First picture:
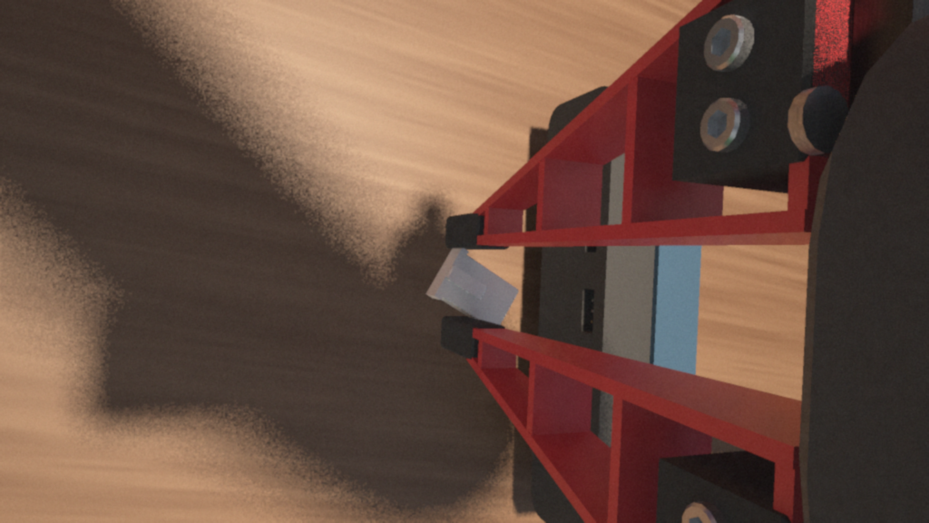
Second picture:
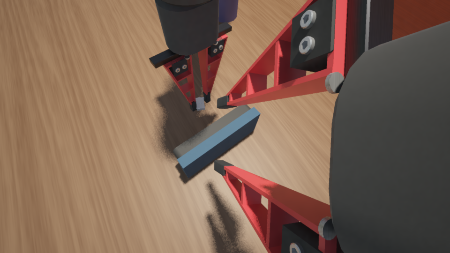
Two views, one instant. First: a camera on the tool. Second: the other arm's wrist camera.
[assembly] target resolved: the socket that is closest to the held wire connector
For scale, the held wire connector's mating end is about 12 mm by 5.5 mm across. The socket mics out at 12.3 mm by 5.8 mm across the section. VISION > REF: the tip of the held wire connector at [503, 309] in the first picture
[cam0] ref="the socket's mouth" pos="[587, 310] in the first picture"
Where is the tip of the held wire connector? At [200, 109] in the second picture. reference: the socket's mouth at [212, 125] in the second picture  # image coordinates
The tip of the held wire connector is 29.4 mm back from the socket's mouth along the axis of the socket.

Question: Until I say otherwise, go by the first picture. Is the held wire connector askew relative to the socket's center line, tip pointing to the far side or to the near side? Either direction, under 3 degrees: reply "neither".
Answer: Far side
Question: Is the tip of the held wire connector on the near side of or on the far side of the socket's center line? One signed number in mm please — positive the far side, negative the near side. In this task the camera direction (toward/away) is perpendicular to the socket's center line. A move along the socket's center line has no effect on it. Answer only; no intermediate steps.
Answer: -7
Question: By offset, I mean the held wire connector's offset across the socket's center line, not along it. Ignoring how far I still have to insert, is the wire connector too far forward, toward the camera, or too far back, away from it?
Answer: It's too far forward.
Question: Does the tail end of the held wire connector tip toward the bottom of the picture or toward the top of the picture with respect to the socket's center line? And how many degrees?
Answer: Up, 29 degrees
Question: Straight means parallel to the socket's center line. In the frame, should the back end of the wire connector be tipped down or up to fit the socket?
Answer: down
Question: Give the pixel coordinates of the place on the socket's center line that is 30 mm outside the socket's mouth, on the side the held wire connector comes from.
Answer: [489, 309]
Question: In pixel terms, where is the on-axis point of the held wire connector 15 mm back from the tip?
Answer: [457, 279]
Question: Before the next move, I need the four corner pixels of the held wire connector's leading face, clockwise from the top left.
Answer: [510, 288], [520, 290], [497, 332], [487, 329]
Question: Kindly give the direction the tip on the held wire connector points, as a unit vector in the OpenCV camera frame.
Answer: [0.78, 0.52, 0.34]
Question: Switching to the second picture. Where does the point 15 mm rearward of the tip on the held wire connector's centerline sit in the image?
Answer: [199, 100]
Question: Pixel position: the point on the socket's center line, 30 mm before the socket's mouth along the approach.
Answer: [200, 111]
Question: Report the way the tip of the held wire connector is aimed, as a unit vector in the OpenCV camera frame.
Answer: [0.16, 0.89, -0.43]
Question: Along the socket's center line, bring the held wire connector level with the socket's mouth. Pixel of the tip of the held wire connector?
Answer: [212, 123]
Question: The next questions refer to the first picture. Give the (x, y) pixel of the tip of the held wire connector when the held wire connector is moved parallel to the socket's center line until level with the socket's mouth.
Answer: [602, 311]
